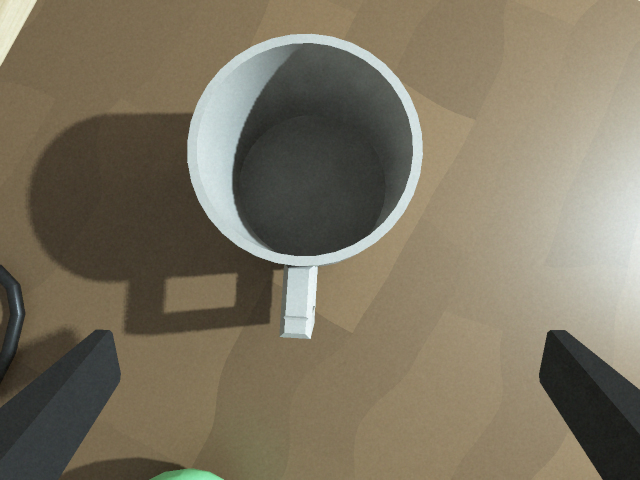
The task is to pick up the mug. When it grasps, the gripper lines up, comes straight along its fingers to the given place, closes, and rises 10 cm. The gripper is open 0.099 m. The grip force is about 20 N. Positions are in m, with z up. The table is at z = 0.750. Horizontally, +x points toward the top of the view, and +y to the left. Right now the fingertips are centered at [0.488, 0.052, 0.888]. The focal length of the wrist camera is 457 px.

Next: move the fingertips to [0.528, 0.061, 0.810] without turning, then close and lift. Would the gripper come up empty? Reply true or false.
false

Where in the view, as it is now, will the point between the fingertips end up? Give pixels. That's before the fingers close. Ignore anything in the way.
[305, 217]
